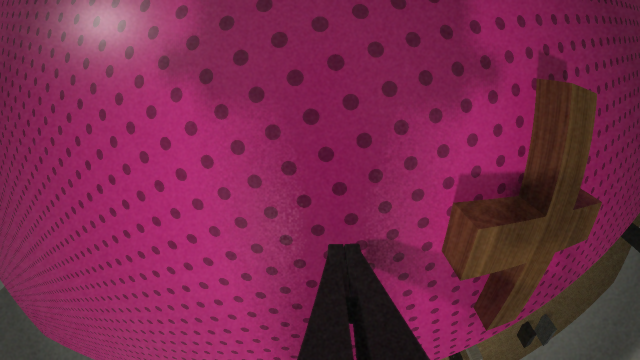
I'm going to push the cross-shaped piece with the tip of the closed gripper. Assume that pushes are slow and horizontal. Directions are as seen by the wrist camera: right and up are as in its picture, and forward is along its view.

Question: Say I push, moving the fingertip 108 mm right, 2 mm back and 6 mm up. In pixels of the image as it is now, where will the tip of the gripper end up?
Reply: (537, 226)

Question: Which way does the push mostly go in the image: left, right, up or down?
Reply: right

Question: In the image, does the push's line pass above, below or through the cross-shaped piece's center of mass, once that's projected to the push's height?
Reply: Through it

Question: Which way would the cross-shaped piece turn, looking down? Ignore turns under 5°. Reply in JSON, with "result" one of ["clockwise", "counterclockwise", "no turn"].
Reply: {"result": "no turn"}

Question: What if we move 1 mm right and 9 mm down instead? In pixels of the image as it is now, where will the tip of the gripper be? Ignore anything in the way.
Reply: (343, 277)
